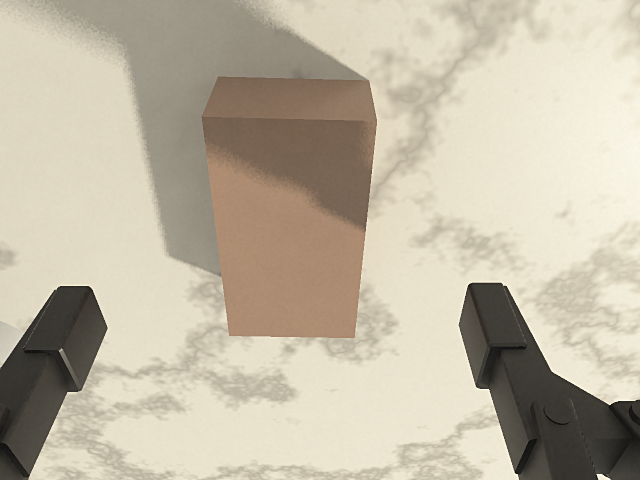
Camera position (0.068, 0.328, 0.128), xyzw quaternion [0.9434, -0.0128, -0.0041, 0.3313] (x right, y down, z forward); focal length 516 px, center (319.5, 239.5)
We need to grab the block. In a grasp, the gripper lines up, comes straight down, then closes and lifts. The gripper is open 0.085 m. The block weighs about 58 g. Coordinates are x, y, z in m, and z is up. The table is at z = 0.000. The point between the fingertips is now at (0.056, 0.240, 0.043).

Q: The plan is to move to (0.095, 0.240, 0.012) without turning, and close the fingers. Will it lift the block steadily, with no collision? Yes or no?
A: No

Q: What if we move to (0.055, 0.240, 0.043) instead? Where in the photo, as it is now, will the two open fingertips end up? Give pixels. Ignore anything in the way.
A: (95, 306) and (456, 303)

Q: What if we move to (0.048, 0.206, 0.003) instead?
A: (144, 292) and (396, 290)

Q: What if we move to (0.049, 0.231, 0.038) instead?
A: (91, 317) and (425, 314)

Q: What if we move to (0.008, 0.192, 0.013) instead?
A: (32, 342) and (280, 341)

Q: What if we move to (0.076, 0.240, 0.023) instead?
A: (201, 250) and (521, 247)

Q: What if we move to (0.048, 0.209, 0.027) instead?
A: (122, 341) and (408, 339)

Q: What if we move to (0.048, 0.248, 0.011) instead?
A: (104, 203) and (411, 200)
